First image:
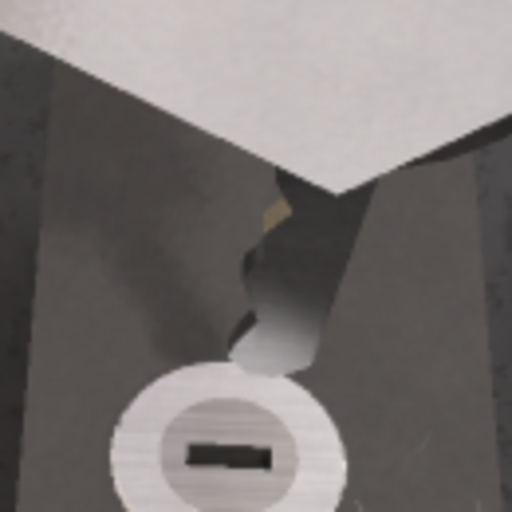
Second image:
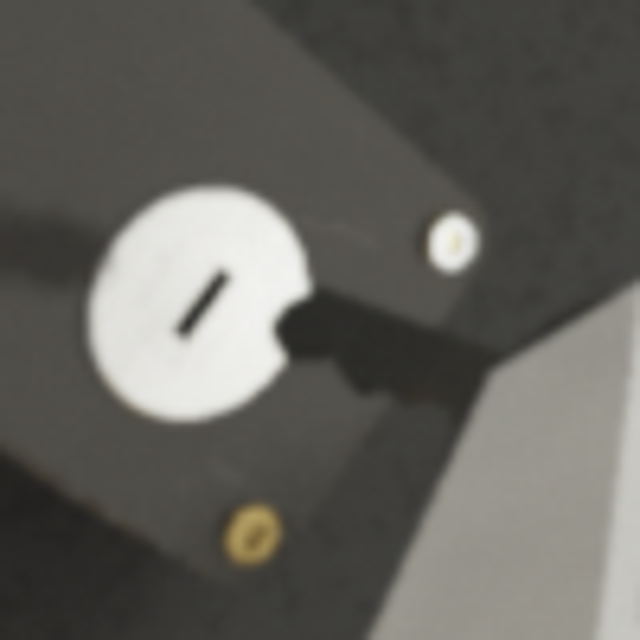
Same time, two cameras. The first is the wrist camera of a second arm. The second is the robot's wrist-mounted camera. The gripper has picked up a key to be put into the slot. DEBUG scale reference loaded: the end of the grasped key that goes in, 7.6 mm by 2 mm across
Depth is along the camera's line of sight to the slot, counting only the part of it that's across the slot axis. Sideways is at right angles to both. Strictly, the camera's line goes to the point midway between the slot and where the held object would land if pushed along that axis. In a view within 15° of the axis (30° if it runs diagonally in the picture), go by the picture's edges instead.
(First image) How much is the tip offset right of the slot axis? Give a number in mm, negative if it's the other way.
1.3
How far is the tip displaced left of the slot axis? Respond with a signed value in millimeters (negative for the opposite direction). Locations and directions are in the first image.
-1.3
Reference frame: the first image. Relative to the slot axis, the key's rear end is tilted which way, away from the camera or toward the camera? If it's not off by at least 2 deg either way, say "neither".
Toward
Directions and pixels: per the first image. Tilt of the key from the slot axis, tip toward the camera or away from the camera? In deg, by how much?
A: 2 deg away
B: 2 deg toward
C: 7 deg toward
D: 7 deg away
D
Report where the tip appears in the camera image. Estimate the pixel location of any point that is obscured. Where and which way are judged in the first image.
(262, 366)
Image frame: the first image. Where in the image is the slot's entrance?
(228, 456)
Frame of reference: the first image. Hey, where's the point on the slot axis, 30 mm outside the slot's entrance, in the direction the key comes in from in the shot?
(270, 256)
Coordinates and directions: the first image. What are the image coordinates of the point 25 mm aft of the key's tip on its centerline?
(310, 202)
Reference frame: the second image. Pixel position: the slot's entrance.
(202, 303)
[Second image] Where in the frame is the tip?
(282, 316)
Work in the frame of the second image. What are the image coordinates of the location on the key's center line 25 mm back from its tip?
(443, 381)
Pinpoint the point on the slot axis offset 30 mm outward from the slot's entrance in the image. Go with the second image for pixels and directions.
(349, 354)
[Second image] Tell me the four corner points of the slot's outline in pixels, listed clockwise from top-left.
(219, 262), (237, 276), (186, 345), (167, 331)
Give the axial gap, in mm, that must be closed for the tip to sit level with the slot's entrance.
15.4 mm
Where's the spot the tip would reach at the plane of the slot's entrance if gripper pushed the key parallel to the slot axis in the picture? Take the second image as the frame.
(211, 293)
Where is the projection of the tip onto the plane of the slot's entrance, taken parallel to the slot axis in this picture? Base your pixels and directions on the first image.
(241, 458)
